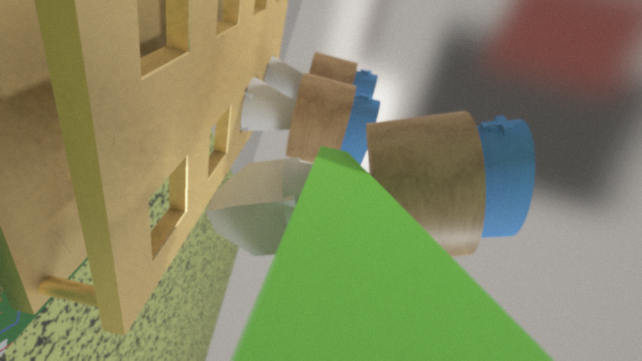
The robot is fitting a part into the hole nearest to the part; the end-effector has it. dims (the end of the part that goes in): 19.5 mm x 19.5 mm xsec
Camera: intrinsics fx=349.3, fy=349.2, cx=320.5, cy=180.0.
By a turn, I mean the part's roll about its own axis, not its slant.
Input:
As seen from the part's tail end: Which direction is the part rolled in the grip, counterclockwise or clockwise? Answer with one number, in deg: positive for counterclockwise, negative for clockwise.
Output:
4

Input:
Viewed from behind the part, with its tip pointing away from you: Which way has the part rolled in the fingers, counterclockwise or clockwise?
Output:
counterclockwise
